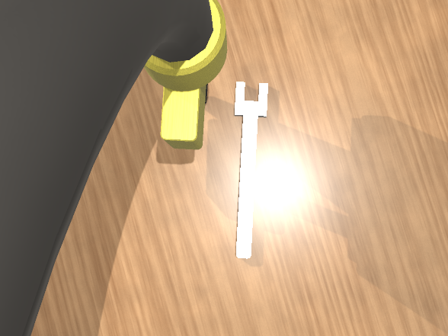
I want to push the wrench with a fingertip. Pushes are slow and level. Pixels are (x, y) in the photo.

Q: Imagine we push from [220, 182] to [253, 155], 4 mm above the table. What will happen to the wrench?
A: It slides along with almost no turn.
